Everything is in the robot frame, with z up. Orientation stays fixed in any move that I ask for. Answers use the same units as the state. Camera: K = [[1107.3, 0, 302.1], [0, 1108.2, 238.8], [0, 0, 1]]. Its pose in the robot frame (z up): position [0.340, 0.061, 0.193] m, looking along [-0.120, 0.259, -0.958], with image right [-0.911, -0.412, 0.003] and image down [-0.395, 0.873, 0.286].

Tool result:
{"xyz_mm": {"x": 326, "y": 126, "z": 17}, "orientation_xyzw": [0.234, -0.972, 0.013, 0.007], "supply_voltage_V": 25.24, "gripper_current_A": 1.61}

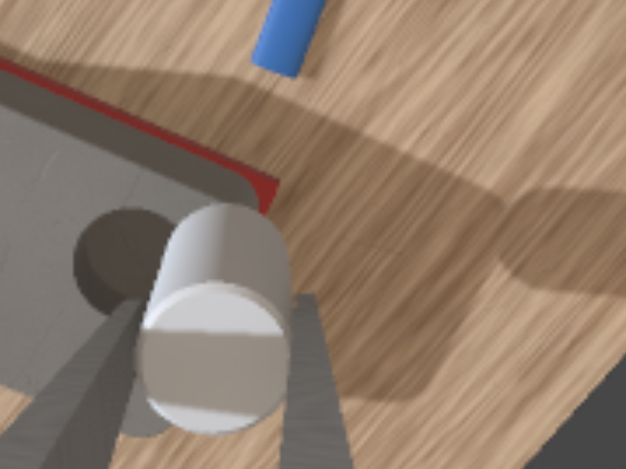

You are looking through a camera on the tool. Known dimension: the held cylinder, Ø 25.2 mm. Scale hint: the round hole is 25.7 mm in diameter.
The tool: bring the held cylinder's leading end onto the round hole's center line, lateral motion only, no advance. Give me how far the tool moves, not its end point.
{"x": 17, "y": 11, "z": 0}

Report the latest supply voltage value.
25.24 V
